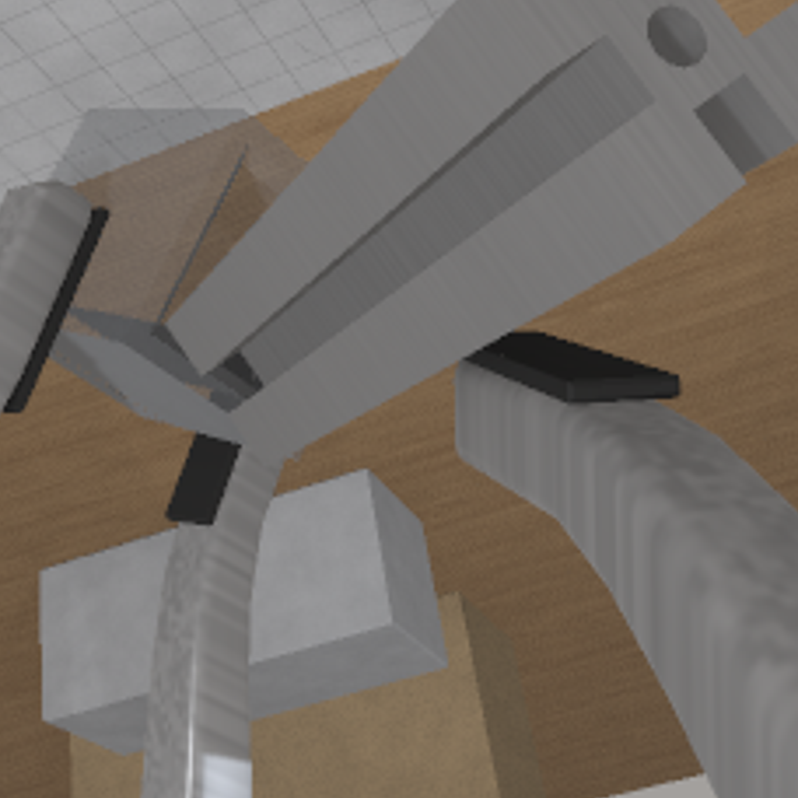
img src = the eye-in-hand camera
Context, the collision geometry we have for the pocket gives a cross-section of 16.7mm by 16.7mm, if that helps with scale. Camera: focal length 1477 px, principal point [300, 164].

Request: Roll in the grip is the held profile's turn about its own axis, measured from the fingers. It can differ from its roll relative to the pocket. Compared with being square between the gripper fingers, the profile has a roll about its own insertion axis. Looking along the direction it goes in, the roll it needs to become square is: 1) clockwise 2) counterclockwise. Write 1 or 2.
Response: 1

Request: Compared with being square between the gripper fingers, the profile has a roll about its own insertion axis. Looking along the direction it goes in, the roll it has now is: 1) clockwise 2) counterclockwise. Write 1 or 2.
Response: 2

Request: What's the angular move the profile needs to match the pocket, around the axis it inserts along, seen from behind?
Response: 31 degrees counterclockwise

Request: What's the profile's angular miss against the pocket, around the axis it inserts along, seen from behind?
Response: 31 degrees clockwise

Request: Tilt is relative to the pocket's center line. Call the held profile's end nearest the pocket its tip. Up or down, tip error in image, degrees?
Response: Down 17°

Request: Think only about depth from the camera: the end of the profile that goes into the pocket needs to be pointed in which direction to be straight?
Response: Toward the camera

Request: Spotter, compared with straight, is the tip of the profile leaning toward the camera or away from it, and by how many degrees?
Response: Away from the camera, 26°

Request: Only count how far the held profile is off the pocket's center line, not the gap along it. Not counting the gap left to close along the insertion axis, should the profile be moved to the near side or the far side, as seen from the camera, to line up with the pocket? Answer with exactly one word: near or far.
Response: far

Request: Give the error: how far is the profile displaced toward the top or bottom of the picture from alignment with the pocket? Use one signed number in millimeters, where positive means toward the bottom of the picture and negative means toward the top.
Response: +5 mm

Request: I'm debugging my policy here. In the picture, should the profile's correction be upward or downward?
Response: Upward

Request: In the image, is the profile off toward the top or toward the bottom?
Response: Bottom
